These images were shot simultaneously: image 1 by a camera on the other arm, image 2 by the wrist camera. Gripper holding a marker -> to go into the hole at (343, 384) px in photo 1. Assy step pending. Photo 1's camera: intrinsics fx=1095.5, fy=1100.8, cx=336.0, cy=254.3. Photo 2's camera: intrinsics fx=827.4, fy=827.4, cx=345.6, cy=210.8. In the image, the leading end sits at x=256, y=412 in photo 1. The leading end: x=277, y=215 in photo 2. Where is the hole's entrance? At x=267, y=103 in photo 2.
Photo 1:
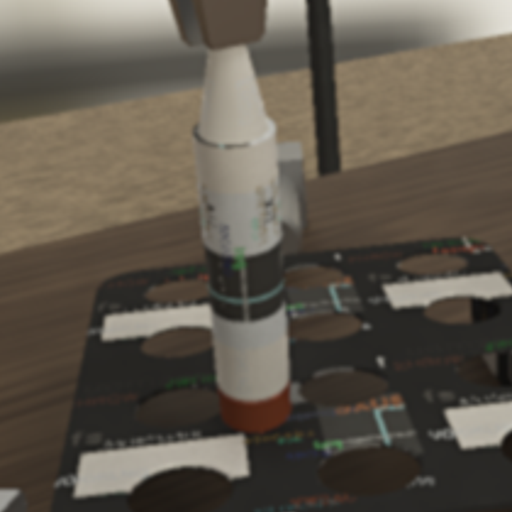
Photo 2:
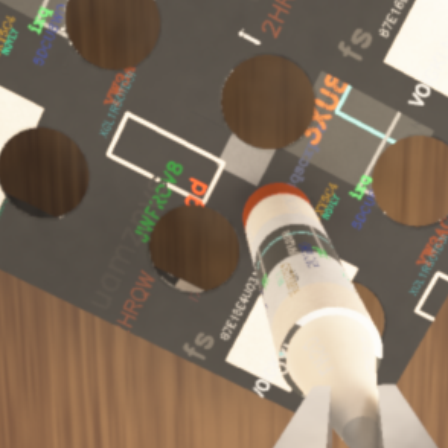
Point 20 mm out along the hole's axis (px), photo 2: x=258, y=111
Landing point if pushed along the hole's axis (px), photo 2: x=278, y=212
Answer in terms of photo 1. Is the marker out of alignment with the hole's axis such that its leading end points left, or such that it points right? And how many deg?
Left, 1°
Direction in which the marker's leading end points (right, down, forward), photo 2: [-0.19, -0.30, 0.93]
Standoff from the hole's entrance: 2.7 mm
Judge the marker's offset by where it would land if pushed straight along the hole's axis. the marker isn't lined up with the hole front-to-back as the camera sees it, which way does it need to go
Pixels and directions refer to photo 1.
back, away from the camera
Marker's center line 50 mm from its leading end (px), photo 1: x=242, y=236
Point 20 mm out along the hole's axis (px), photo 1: x=338, y=313
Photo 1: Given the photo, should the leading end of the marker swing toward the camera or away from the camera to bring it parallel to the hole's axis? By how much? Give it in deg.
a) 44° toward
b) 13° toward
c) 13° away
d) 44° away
b
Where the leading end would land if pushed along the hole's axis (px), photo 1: x=257, y=421
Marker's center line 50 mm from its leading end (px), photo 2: x=307, y=293
